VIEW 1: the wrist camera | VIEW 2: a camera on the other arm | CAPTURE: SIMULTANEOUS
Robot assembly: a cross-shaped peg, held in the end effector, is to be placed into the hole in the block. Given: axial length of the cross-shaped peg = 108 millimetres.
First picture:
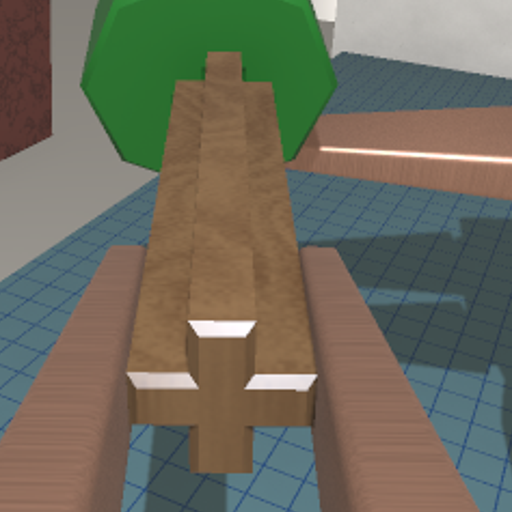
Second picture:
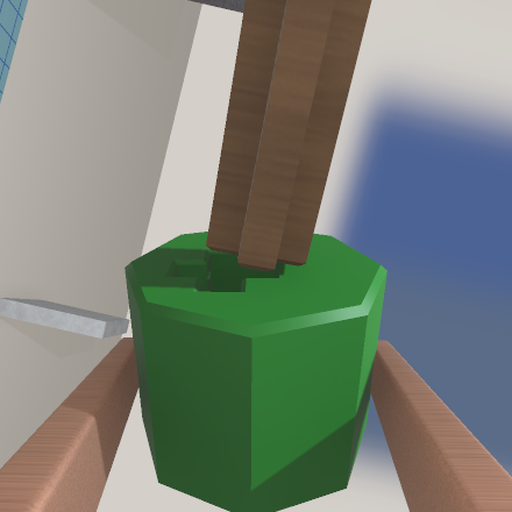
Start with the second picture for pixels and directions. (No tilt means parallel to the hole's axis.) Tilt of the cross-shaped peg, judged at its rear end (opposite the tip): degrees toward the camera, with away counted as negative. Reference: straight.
-2°
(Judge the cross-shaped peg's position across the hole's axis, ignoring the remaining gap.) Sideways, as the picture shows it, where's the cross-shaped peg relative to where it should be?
Too far right
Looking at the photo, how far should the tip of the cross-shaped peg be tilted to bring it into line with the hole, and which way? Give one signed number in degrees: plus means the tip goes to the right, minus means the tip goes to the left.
11°
